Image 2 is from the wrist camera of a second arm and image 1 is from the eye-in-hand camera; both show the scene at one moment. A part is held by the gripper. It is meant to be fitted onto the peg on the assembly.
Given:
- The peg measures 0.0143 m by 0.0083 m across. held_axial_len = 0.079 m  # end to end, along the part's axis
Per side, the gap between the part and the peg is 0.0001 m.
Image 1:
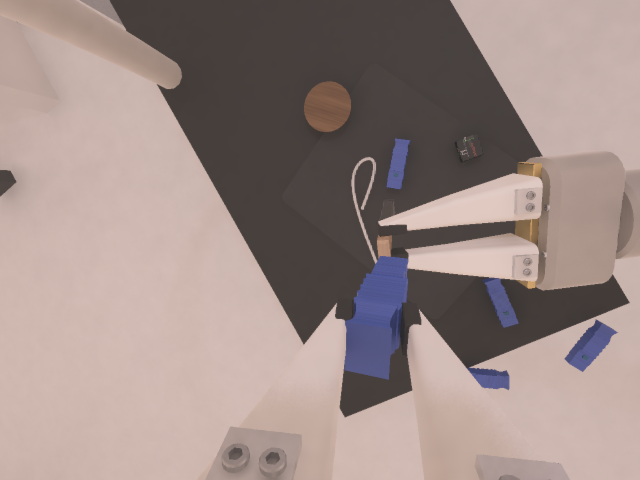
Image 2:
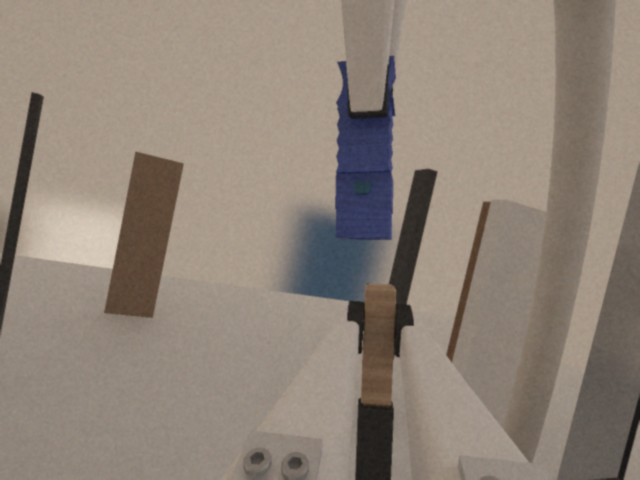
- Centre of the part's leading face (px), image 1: (392, 274)
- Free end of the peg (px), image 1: (383, 251)
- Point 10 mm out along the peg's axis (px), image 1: (383, 256)
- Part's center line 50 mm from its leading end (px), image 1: (379, 315)
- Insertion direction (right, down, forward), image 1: [0.20, -0.29, 0.94]
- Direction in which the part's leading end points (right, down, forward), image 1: [0.31, -0.32, 0.90]
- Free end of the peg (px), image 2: (380, 284)
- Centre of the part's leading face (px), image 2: (364, 238)
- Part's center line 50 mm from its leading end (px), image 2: (366, 131)
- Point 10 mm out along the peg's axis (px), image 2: (381, 263)
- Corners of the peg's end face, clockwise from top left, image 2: (367, 282), (392, 284), (394, 286), (367, 285)
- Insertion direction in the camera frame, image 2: [-0.03, 1.00, 0.06]
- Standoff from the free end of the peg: 21.9 mm
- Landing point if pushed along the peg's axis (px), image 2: (362, 286)
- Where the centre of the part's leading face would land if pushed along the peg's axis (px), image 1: (393, 261)
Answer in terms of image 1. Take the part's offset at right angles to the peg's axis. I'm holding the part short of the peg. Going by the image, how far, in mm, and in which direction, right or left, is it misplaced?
7.1 mm, right
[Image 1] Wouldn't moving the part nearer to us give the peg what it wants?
Yes
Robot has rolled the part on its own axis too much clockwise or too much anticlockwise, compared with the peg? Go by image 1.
clockwise
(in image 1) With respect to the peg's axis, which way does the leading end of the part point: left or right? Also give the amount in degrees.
Right, 7°
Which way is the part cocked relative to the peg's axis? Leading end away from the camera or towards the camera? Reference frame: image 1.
Towards
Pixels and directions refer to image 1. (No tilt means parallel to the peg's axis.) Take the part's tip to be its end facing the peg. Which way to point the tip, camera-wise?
Away from the camera.
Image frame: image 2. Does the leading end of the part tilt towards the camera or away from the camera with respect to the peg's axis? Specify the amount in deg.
Towards, 7°
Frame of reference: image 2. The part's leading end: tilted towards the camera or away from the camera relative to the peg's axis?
Towards
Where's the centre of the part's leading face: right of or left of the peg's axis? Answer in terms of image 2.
Left
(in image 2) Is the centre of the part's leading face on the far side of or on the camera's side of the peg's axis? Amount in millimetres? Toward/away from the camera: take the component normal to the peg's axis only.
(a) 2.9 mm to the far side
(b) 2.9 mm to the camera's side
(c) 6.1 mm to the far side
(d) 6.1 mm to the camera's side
d
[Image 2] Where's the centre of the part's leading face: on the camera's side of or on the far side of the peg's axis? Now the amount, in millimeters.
Camera's side, 6.1 mm
